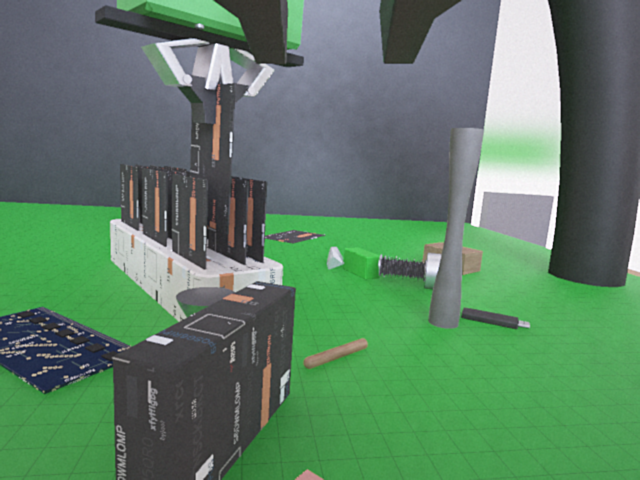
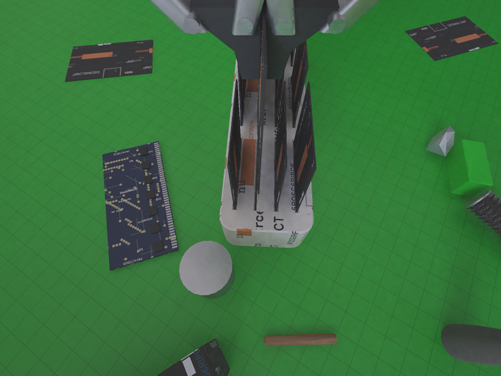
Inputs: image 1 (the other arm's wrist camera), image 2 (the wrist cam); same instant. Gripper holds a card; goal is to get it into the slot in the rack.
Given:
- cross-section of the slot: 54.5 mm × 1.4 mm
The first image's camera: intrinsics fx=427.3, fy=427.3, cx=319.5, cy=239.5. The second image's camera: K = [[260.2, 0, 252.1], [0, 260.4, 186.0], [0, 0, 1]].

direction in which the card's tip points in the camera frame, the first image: [-0.09, 0.97, 0.22]
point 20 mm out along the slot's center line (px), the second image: [257, 155]
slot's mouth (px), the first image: [207, 257]
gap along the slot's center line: 20.8 mm
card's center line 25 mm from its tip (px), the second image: [259, 126]

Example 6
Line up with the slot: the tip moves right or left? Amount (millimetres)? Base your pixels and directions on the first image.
right, 0.2 mm
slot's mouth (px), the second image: [256, 171]
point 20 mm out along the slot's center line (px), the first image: [207, 226]

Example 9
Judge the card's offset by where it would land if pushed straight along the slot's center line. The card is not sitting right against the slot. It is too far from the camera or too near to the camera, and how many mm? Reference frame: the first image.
Too far from the camera, by 1.1 mm.

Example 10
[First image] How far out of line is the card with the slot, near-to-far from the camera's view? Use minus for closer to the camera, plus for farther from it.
+1.1 mm

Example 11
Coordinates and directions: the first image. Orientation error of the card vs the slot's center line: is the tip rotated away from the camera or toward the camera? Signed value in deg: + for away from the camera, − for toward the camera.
3

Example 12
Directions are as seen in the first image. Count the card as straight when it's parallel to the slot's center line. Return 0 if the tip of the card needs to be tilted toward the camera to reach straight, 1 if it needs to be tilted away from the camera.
0
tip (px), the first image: [207, 225]
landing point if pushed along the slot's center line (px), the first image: [206, 256]

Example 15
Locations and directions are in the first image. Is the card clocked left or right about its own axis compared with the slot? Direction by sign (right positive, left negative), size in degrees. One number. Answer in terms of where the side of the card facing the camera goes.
2
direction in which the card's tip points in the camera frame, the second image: [0.00, 0.41, 0.91]
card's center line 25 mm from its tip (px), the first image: [208, 186]
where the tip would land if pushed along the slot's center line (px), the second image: [257, 170]
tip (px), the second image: [258, 152]

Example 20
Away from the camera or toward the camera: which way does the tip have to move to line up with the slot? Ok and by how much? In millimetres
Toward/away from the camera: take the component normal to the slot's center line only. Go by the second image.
toward, 1.1 mm
